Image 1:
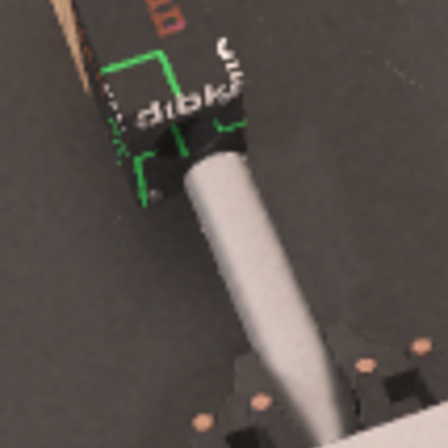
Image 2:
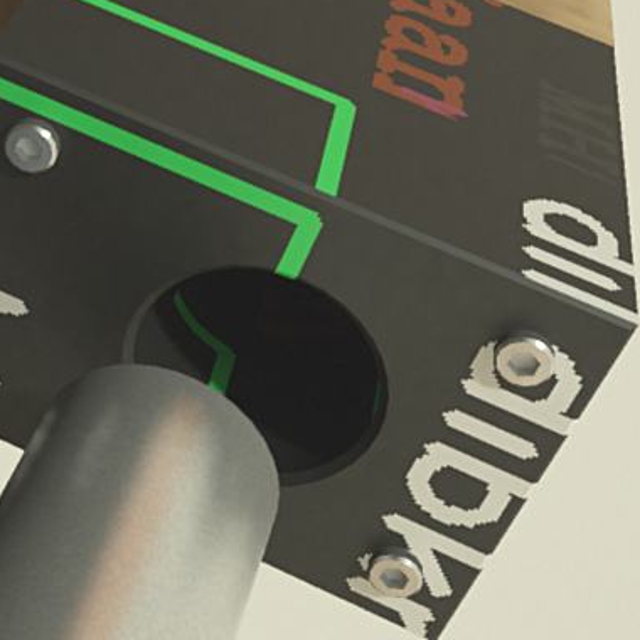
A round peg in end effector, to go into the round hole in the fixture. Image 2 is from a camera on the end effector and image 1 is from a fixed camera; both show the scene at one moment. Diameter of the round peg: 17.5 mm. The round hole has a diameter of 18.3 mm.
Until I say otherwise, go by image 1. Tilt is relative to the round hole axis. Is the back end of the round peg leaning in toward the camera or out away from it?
away

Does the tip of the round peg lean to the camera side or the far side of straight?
It leans to the camera side, by 3°.

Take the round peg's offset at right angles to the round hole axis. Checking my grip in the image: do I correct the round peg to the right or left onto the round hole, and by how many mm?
Left, 3.1 mm

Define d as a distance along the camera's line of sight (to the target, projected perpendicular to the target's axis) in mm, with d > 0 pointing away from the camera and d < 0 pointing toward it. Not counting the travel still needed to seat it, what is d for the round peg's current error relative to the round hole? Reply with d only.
4.7

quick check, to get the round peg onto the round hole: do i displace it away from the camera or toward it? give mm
toward the camera, 4.7 mm
